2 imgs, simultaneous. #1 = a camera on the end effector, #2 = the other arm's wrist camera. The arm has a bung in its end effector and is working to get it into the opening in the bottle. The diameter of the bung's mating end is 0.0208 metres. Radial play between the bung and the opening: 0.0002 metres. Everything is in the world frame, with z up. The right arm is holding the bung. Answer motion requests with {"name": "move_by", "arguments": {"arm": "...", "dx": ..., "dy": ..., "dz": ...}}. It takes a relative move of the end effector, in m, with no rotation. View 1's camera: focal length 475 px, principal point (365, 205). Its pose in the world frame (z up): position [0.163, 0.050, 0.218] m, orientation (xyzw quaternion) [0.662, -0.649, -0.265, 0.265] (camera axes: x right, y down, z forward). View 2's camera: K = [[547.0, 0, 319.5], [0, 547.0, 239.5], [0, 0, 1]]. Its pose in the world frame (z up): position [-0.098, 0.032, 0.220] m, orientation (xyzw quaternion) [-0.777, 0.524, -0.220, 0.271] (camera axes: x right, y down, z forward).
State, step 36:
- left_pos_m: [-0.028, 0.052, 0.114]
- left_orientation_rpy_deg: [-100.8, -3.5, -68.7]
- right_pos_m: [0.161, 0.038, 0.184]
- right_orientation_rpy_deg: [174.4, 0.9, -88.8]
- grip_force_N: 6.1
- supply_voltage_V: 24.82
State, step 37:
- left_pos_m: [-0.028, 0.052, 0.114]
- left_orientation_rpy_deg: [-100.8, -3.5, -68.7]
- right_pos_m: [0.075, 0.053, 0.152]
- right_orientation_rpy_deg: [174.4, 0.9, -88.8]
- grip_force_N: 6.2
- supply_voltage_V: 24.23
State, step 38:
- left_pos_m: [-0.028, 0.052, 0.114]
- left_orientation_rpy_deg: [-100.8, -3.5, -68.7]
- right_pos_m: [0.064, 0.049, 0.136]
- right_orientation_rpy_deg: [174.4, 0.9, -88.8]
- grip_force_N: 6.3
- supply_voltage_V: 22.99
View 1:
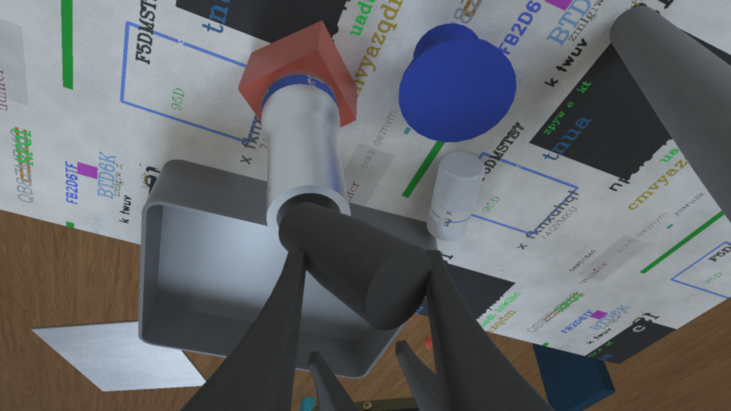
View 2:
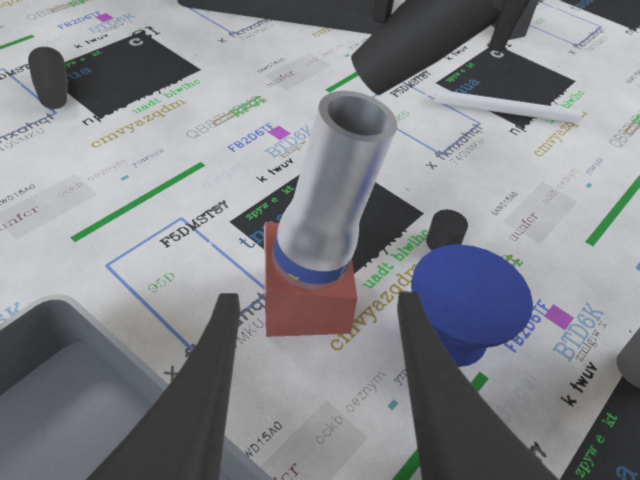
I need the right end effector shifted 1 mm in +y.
{"name": "move_by", "arguments": {"arm": "right", "dx": 0.000, "dy": 0.001, "dz": 0.000}}
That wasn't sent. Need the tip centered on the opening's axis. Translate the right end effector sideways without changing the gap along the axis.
{"name": "move_by", "arguments": {"arm": "right", "dx": -0.006, "dy": -0.003, "dz": 0.000}}
